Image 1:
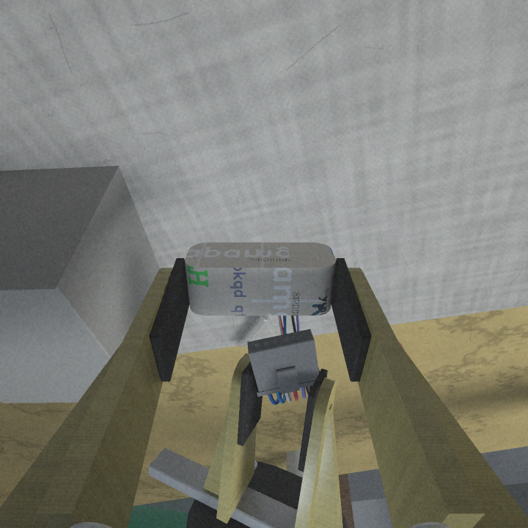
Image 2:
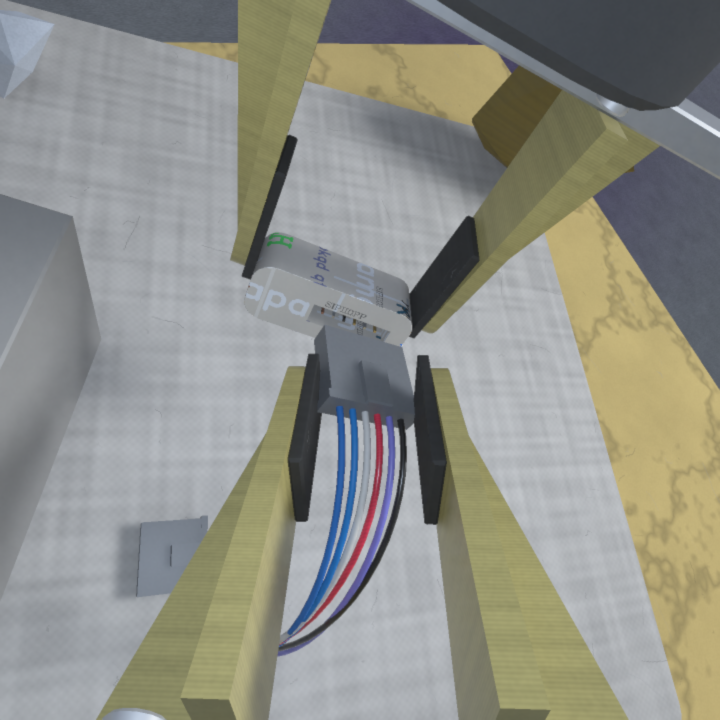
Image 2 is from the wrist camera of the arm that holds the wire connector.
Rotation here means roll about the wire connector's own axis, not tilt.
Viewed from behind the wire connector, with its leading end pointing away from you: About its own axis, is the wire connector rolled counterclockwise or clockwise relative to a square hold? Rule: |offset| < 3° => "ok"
clockwise
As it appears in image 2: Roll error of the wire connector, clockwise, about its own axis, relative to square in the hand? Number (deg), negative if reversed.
+30
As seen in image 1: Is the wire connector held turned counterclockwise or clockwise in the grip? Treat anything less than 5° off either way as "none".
counterclockwise
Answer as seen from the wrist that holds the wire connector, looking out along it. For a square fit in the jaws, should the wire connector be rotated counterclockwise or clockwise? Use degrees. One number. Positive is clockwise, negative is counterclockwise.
-30
